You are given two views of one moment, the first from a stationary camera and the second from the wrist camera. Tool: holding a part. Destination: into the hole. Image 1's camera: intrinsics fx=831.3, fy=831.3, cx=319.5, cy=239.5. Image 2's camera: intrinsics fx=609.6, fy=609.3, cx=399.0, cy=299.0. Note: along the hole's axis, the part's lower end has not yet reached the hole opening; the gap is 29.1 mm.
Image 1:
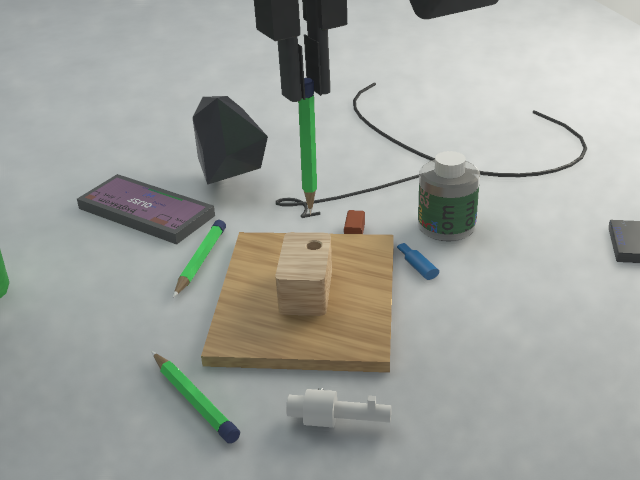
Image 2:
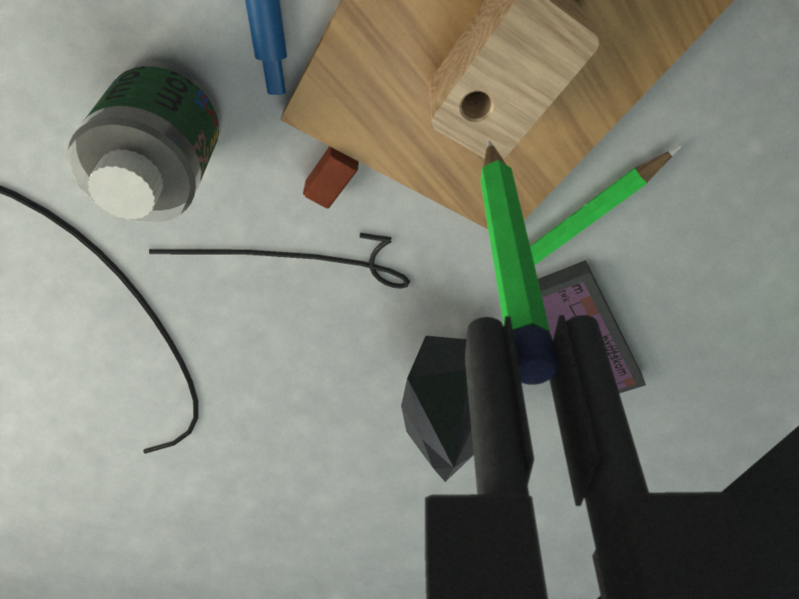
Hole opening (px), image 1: [313, 244]
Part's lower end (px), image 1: [310, 213]
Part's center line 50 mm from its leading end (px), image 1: [308, 154]
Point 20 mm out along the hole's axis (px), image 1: [312, 222]
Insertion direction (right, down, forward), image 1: [0.04, 0.83, 0.56]
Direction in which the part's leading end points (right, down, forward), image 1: [0.03, 0.82, 0.57]
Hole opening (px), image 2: [476, 106]
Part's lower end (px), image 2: [489, 141]
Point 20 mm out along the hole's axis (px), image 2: [481, 132]
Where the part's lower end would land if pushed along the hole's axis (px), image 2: [481, 103]
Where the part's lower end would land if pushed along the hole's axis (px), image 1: [312, 246]
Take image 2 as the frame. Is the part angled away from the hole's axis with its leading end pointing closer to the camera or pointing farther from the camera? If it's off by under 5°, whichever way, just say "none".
none
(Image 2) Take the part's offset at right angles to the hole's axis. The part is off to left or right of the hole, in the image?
Right
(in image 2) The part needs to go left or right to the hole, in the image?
Left
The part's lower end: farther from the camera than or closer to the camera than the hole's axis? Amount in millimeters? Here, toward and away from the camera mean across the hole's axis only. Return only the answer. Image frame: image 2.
Closer, 0.8 mm
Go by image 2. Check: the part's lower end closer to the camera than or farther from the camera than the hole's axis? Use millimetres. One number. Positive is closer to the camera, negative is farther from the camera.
0.8
